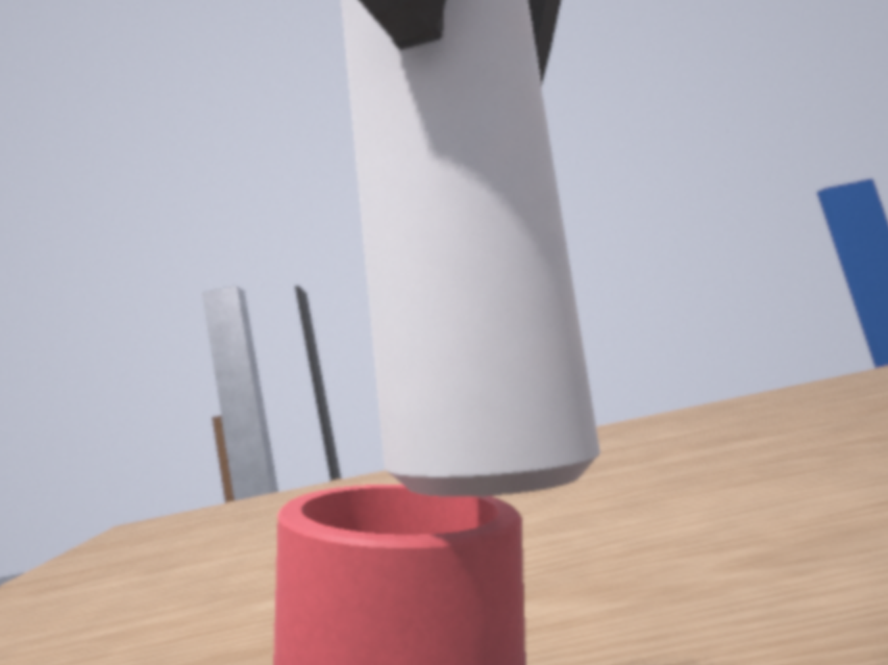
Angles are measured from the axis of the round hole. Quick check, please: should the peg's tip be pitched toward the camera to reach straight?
No

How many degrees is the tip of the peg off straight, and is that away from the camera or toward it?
2°, toward the camera

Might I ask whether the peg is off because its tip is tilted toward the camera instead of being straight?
Yes

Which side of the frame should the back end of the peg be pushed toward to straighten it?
Right

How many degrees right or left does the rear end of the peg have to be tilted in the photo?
6° right.

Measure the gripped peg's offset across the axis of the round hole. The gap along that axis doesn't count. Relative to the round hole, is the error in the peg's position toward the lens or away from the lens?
Toward the lens

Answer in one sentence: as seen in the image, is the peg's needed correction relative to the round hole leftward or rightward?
Its needed correction is leftward.
